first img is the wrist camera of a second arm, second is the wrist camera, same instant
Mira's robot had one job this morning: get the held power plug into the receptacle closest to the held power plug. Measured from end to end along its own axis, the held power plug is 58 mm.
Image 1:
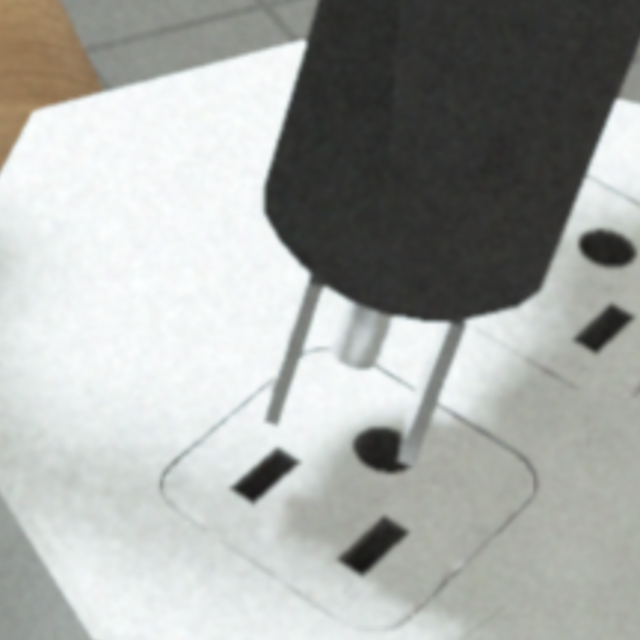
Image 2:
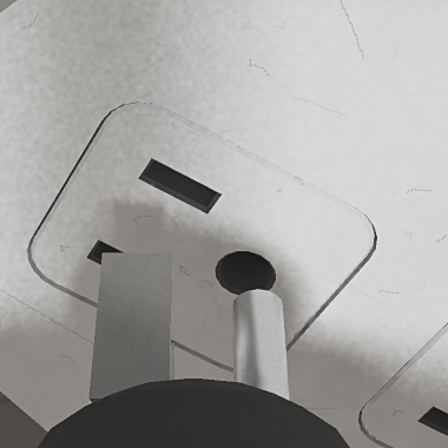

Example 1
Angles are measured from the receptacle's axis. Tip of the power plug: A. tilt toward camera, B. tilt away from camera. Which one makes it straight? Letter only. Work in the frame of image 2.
B
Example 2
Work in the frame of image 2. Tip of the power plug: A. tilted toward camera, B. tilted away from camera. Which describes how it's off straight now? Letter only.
A
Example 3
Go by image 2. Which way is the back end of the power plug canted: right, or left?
It's canted right.
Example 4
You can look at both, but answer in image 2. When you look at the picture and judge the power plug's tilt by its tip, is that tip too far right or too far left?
The tip is too far left.
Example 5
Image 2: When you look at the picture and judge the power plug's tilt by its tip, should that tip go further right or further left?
The tip should go further right.
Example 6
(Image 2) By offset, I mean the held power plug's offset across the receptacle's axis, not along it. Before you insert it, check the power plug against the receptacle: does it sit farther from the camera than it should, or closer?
Closer
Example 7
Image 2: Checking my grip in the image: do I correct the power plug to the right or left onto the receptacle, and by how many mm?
Left, 1.1 mm
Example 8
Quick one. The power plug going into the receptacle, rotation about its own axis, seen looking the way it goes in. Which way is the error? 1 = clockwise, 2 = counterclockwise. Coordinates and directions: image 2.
2
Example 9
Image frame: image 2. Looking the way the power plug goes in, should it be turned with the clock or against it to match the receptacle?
With it
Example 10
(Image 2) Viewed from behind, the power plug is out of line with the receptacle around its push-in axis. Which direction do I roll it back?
Clockwise
